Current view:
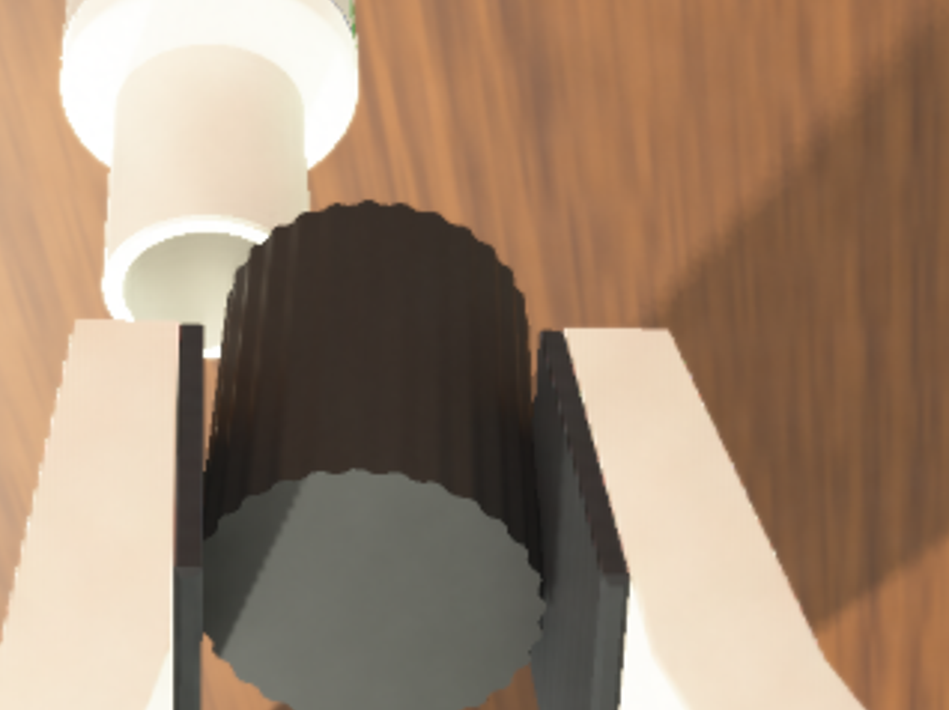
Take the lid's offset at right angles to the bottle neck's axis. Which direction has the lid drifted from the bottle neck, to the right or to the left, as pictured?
It has drifted to the right.
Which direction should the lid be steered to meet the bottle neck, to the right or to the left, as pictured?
It should be steered to the left.
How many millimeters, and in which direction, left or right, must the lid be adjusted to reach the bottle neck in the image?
12.3 mm, left
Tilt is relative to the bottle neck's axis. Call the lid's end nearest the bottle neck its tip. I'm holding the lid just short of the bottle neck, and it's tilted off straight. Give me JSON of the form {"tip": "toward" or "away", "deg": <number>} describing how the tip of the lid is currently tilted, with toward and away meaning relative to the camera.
{"tip": "away", "deg": 9}
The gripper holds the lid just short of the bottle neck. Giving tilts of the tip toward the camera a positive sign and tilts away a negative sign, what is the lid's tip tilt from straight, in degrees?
-9°
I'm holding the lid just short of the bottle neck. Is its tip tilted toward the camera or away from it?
Away from the camera.
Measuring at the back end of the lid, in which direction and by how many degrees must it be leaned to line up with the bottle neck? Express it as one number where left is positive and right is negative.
-5°
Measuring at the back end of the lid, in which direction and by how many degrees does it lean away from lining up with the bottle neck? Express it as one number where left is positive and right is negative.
+5°
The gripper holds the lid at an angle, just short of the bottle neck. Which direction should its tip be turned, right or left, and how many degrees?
Left, 5 degrees
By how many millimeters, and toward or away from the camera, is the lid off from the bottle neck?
7.7 mm toward the camera.
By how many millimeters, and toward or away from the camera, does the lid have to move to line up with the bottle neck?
7.7 mm away from the camera.
